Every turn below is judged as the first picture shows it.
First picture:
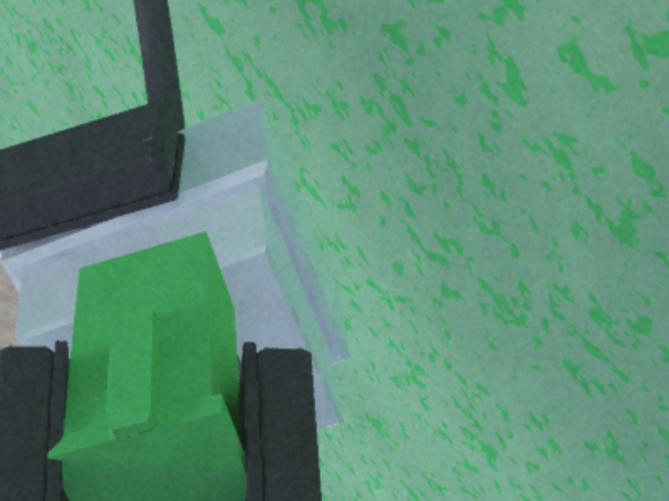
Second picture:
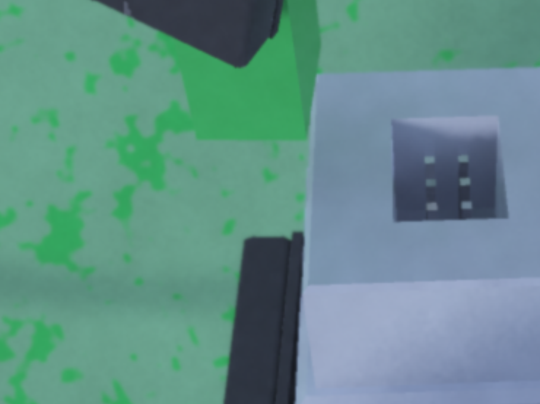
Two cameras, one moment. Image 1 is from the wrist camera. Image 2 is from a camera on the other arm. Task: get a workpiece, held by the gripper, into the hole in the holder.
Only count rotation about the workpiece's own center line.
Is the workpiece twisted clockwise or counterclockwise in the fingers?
counterclockwise
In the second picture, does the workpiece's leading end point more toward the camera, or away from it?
away
